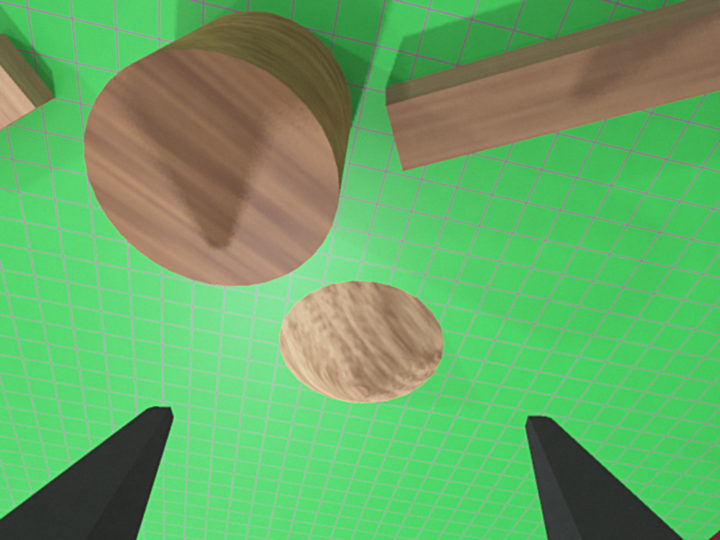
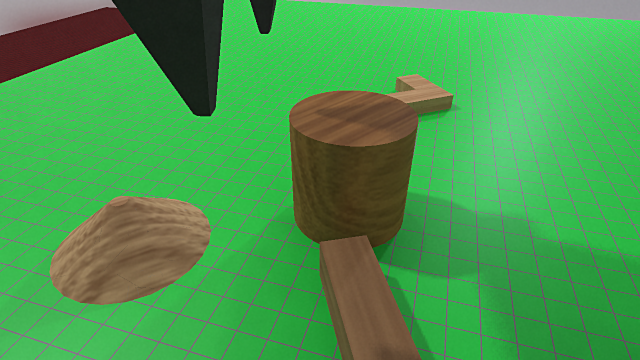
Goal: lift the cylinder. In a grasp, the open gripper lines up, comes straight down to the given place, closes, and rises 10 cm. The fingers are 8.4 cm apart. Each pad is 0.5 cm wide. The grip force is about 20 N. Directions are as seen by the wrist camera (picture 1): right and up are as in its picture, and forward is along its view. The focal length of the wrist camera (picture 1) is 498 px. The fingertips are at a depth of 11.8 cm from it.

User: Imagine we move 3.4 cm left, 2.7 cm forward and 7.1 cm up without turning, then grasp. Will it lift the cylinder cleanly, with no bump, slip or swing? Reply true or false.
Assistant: true
